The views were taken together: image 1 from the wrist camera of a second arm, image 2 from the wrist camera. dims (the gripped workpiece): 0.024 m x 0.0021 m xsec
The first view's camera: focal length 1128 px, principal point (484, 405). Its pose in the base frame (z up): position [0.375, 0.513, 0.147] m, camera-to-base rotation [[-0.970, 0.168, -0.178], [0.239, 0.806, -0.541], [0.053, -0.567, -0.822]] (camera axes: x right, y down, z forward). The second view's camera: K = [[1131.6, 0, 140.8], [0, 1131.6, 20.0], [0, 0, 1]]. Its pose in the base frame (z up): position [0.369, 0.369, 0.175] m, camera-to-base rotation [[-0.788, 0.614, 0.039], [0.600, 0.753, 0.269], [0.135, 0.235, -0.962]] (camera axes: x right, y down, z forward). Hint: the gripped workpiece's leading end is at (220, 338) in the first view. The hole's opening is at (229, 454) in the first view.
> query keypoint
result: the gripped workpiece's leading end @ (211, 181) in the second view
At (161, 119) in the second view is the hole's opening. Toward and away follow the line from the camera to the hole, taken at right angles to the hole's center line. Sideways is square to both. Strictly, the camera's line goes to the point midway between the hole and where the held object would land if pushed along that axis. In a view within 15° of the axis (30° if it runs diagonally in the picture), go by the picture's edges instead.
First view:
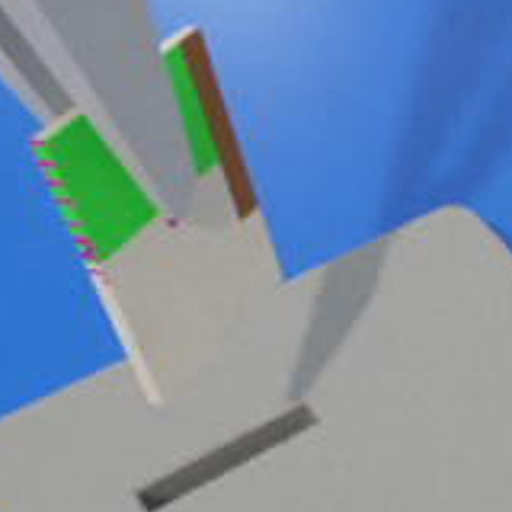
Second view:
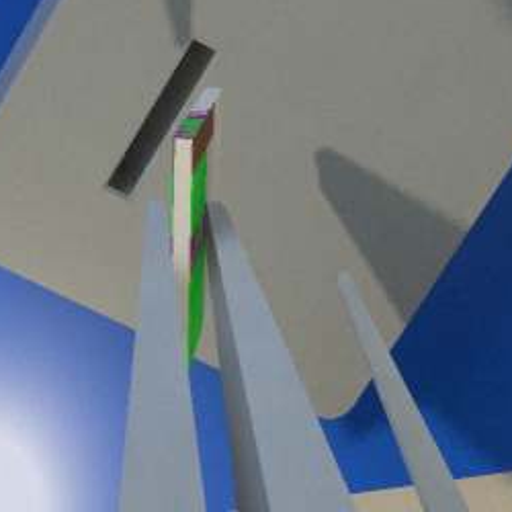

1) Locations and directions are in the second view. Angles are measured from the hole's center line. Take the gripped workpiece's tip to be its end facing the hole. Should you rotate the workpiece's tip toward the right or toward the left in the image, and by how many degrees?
Toward the left, 11°
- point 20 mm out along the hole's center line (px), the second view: (184, 168)
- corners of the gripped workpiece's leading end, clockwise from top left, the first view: (269, 278), (283, 280), (165, 407), (150, 403)
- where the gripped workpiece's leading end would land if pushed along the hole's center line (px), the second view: (177, 116)
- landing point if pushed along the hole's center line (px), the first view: (247, 458)
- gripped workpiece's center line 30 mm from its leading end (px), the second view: (183, 249)
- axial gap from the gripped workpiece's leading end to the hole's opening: 26.1 mm
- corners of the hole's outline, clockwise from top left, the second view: (194, 40), (217, 52), (129, 197), (106, 186)
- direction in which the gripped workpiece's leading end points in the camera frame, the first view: [0.16, 0.75, 0.65]
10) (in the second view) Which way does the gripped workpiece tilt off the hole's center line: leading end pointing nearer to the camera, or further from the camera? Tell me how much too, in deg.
further, 15°
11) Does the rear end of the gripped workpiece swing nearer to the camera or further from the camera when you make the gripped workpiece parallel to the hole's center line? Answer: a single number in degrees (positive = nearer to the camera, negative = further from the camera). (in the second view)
-15
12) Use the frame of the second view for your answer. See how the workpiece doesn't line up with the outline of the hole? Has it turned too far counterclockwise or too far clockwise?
counterclockwise
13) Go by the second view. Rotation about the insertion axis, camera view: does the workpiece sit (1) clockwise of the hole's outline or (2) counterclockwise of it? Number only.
2
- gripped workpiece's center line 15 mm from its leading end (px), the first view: (177, 228)
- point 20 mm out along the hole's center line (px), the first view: (207, 365)
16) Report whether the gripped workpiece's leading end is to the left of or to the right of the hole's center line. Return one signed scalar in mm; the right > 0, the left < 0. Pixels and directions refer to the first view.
2.2
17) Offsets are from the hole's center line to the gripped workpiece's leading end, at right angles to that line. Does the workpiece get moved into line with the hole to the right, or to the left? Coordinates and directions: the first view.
left
